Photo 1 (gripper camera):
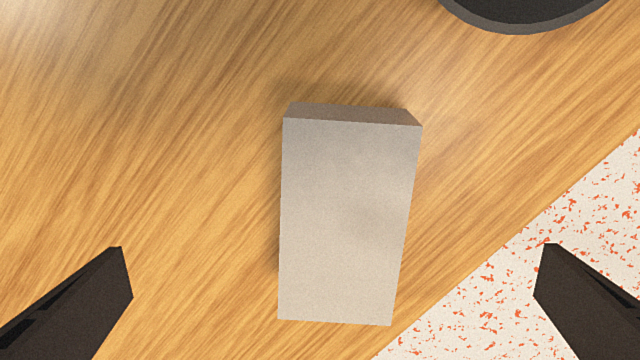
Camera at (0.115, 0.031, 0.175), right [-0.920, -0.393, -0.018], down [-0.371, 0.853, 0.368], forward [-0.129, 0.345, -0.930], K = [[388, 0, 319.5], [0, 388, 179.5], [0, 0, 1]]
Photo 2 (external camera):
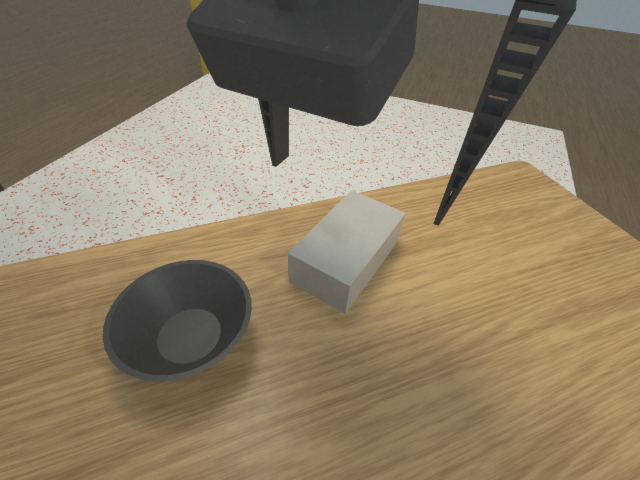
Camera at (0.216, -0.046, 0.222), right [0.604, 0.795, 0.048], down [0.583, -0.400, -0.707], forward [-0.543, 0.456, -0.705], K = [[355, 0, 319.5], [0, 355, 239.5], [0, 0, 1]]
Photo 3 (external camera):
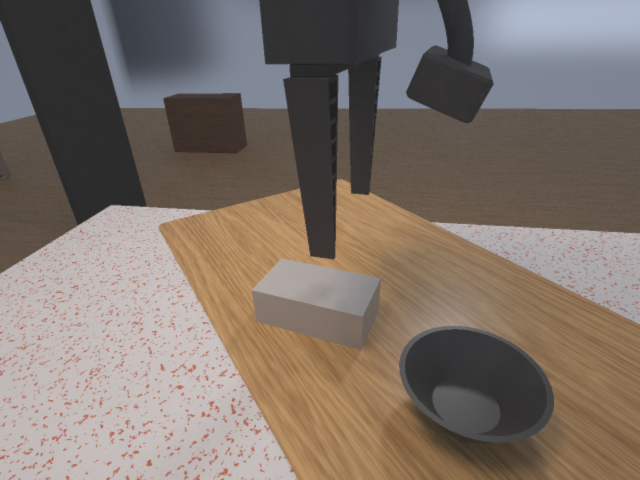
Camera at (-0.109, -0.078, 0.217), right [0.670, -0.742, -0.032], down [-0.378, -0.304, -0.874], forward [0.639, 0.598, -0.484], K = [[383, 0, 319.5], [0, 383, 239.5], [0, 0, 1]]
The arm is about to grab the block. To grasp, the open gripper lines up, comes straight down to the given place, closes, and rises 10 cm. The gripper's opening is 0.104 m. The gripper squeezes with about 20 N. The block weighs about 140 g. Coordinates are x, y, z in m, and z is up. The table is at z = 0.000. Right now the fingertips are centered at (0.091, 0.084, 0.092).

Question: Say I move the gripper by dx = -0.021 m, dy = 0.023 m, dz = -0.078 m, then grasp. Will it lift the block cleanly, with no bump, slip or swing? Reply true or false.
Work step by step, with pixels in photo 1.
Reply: Open fingertips: (239, 227) and (461, 225)
Their height above the table: 0.013 m
Way in: clear.
The fingers overlap it by 0.020 m from their tips.
Width at the pads: 0.052 m
Once gripped, the pads press on it head-on.
Weight: about 140 g
Center of mass: (341, 214), 0.008 m horizontally from the middle of where it's gripped
The pads can hold that.
Answer: true
